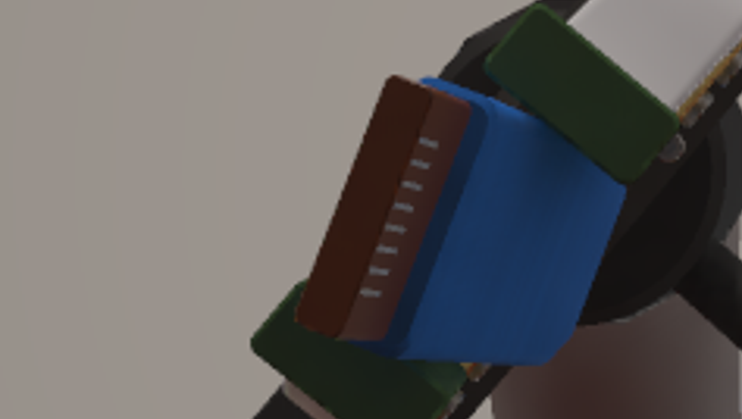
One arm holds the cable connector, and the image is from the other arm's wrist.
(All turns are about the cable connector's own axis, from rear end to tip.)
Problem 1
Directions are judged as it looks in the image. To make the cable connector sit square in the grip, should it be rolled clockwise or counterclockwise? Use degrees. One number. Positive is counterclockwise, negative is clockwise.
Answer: -19
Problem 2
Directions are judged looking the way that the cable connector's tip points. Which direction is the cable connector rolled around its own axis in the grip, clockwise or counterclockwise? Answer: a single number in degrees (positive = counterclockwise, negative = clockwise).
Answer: -19
